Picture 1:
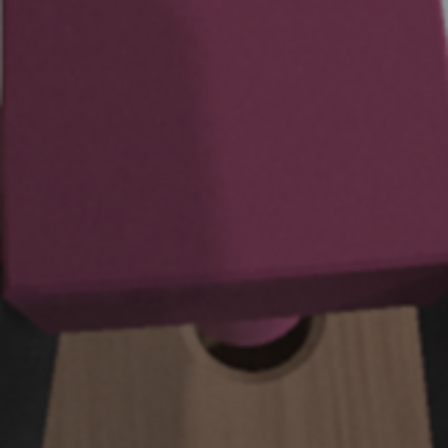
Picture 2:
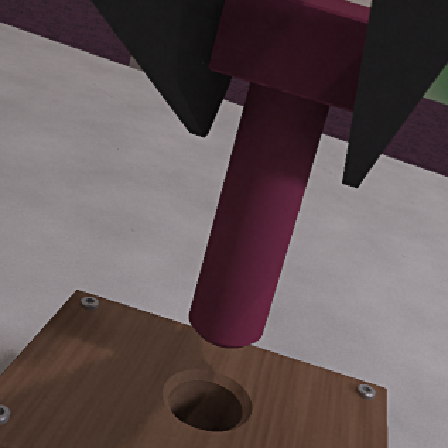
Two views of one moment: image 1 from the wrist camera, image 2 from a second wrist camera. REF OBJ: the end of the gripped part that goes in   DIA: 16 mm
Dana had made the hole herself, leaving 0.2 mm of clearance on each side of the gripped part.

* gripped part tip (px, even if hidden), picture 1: (244, 281)
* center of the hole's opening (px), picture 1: (252, 310)
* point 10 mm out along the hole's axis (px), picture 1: (251, 296)
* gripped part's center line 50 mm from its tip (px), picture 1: (232, 157)
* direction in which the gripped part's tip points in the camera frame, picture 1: [0.00, 0.34, 0.94]
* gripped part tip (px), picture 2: (223, 331)
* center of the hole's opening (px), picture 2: (207, 398)
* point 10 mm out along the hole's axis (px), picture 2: (218, 358)
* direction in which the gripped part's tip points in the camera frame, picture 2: [-0.26, 0.93, 0.24]
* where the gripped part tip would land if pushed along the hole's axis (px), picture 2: (205, 395)
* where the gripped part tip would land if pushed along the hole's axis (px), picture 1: (247, 304)
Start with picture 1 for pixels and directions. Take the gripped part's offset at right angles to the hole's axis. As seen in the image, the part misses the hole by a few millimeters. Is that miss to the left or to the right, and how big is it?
To the left, 1 mm
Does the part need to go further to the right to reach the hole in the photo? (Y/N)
Y
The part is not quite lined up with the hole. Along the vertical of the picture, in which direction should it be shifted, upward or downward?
Downward
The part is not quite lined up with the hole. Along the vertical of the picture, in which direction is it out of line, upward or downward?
Upward
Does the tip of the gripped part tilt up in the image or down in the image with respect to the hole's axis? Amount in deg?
0 degrees
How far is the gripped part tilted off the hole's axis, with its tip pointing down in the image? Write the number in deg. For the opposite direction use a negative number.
0
